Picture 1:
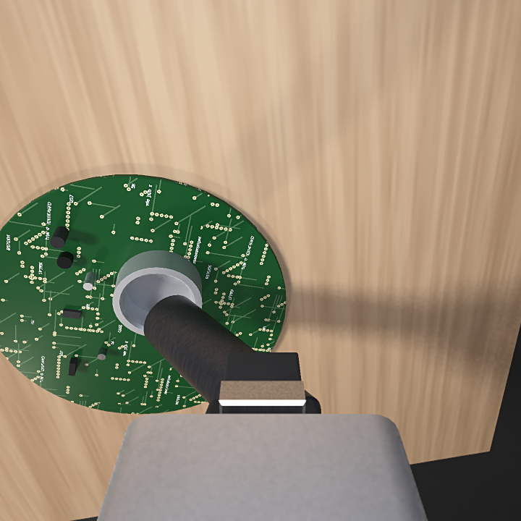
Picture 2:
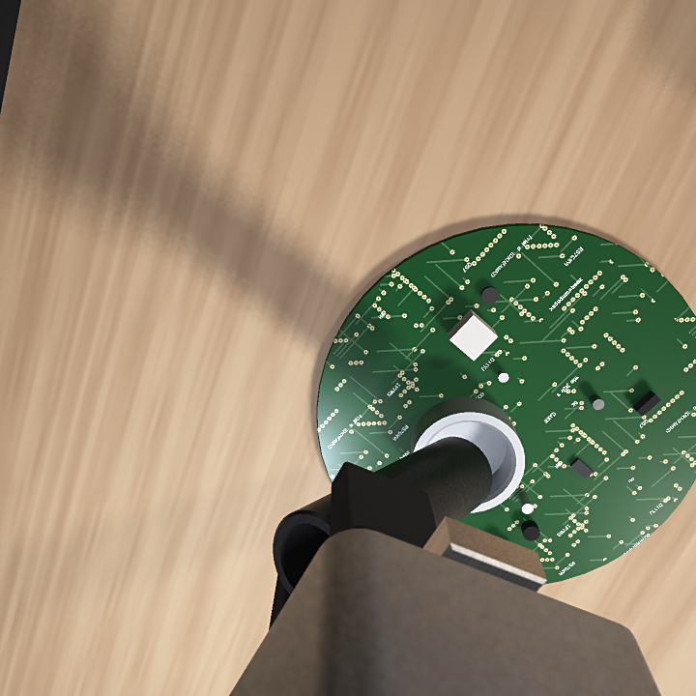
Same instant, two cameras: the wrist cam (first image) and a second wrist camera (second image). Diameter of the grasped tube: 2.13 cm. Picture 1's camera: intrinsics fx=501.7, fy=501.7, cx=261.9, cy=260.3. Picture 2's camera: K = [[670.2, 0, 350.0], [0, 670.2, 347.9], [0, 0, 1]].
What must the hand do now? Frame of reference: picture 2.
Swing the grasped tube's back end 27° to the right and 18° away from the viewer, pivoting on its tip. Shift the grasped tube 3.7 mm to the right and 3.5 mm away from the viewer. Then push it straight in.
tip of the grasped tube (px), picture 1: (170, 321)
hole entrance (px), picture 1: (157, 304)
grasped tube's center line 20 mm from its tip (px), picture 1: (199, 347)
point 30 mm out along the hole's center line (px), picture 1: (152, 359)
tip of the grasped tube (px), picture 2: (457, 473)
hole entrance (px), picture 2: (468, 463)
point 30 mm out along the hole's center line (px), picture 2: (481, 518)
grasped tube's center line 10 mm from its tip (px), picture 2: (441, 483)
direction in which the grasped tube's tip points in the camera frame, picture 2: [0.56, -0.11, 0.82]
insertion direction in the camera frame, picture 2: [0.05, -0.31, 0.95]
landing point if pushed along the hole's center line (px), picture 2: (453, 456)
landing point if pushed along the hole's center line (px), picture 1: (171, 303)
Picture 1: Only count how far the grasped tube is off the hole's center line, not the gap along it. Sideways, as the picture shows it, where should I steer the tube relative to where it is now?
Further left
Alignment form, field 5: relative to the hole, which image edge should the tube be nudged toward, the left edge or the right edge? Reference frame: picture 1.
Left edge
